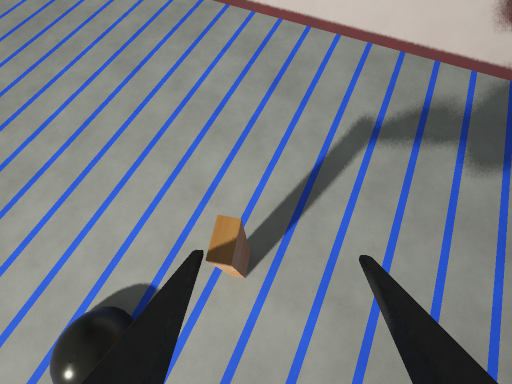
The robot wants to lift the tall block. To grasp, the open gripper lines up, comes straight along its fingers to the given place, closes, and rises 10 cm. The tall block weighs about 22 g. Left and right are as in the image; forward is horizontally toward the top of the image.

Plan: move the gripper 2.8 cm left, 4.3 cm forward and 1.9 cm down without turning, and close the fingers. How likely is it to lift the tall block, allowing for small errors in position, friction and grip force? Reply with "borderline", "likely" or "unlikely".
likely
